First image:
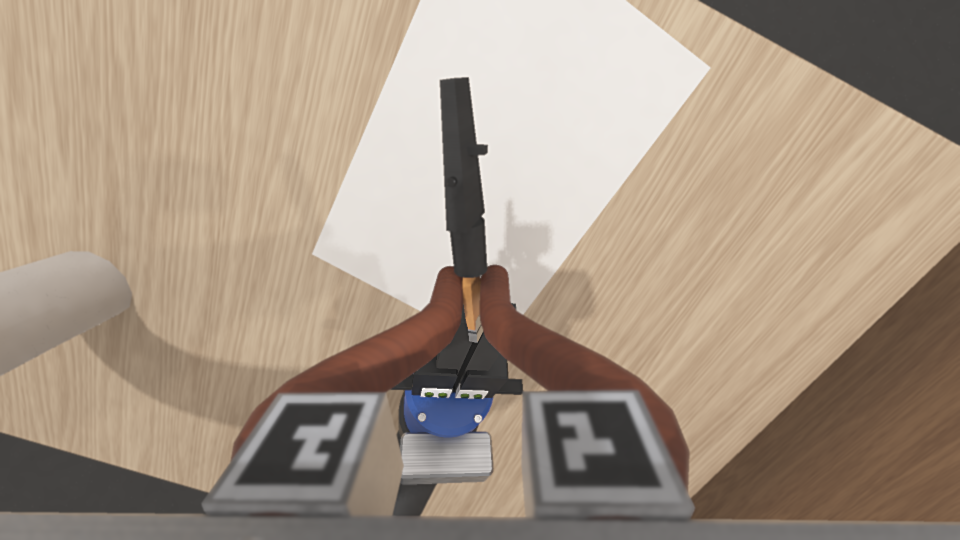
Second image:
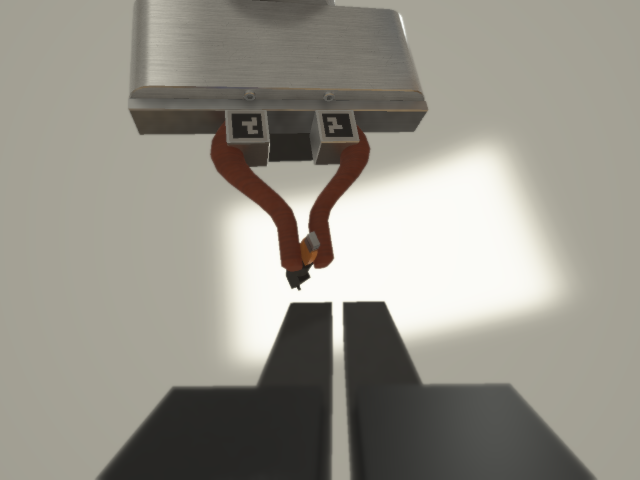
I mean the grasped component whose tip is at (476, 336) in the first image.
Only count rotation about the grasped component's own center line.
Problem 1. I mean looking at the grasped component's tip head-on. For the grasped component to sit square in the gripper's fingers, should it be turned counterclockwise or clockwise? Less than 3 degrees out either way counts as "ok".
Clockwise
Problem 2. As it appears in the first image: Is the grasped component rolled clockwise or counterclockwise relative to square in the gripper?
Clockwise
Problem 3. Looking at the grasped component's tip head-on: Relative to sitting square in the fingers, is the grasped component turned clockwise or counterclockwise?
Counterclockwise
